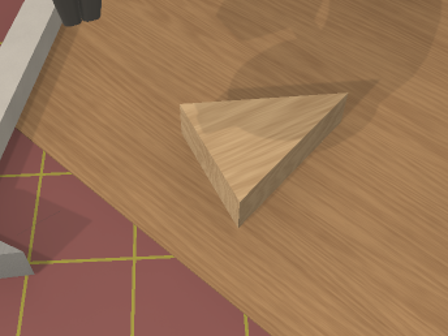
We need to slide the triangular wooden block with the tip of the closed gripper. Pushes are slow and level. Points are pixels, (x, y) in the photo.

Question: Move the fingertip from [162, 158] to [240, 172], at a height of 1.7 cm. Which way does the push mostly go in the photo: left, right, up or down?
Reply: right

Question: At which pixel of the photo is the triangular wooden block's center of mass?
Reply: [255, 144]

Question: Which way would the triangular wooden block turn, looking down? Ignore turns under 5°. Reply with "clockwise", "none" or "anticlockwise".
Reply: anticlockwise
